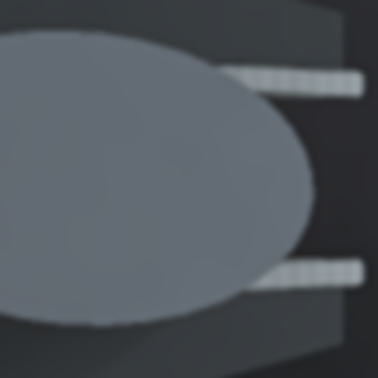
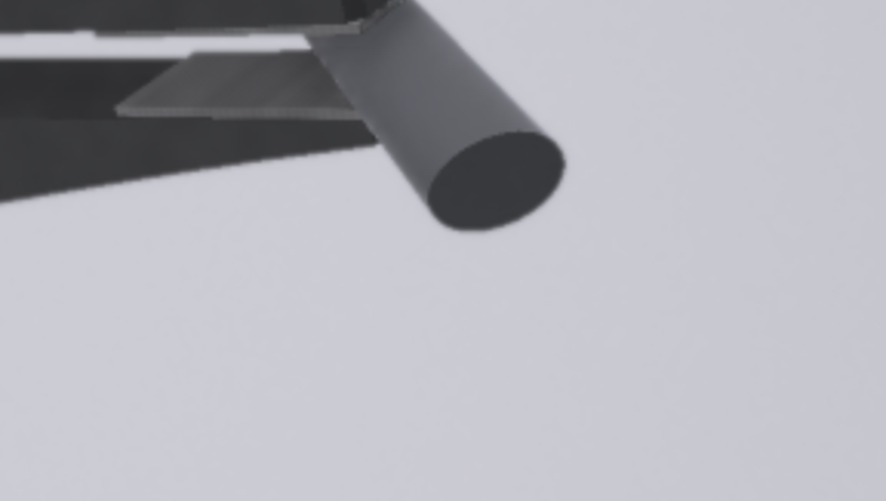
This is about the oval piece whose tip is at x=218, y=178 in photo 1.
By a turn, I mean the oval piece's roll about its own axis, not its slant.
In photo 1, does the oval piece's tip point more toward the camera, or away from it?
away

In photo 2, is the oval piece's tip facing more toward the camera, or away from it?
toward

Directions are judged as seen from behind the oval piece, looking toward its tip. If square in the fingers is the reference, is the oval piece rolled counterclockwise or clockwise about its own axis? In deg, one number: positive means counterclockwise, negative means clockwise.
-6
